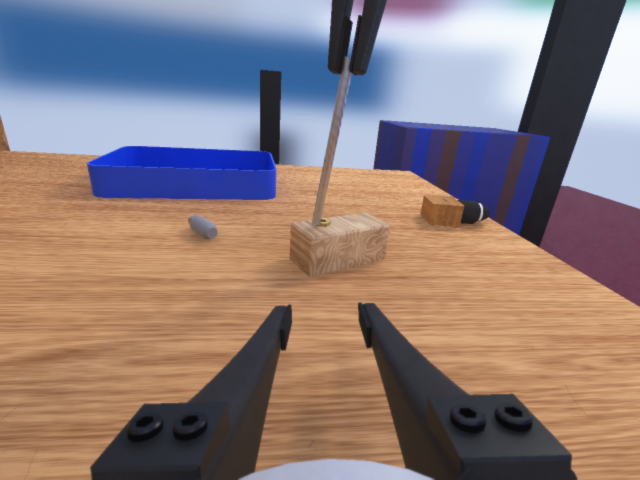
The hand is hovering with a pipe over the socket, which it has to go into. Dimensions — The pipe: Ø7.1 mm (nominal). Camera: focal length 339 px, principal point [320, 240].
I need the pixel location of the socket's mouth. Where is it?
[322, 220]
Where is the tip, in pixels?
[315, 223]
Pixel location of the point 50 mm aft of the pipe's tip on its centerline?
[327, 164]
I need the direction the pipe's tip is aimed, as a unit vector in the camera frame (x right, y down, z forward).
[-0.19, 0.86, 0.48]
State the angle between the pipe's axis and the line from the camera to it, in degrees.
64°
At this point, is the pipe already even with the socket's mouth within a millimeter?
yes
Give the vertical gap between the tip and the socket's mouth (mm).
0.7 mm
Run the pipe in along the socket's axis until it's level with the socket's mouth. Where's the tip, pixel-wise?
[315, 223]
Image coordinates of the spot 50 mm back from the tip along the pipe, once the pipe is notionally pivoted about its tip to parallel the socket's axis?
[320, 162]
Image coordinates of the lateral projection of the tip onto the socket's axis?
[322, 219]
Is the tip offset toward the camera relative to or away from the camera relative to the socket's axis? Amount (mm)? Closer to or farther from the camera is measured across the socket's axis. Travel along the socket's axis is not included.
Hard to tell from this view: probably between 14.0 mm toward and 3.0 mm toward. I'd look again from closer, or from another side.
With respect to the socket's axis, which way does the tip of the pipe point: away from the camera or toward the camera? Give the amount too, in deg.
away, 6°
